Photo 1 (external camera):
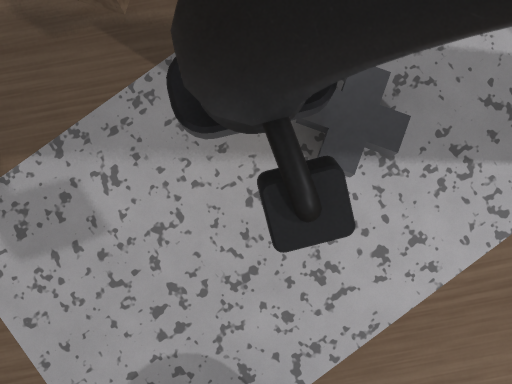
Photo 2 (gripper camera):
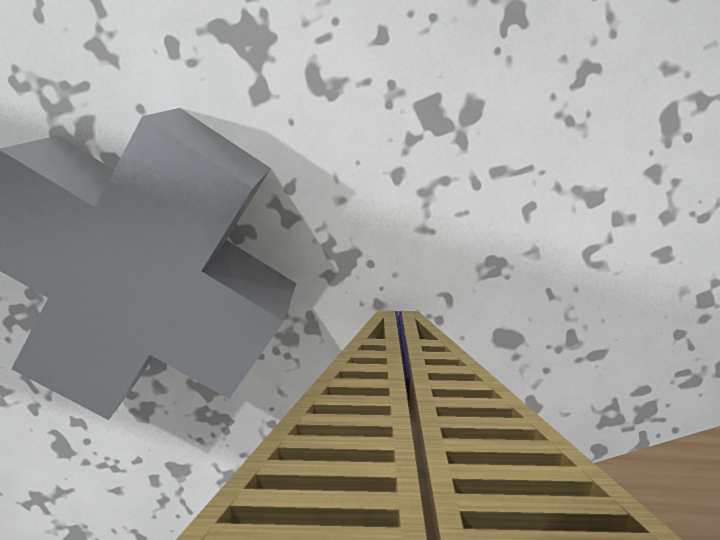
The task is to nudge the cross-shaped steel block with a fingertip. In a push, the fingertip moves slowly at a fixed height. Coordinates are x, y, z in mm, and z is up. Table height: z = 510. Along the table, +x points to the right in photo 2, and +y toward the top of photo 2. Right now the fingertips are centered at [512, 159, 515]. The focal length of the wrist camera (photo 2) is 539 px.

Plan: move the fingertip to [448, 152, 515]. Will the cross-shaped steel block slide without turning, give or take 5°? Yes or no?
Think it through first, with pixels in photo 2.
The push goes from [397, 326] to [183, 346].
In photo 2, it goes mostly left.
The center of mass is at [143, 266]. Projected to the push's height, it's at [154, 257].
The push's line passes below the center of mass.
Pushing left, below the center of mass, turns it clockwise.
Answer: No

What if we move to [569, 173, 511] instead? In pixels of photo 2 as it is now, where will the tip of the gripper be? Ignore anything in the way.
[596, 279]
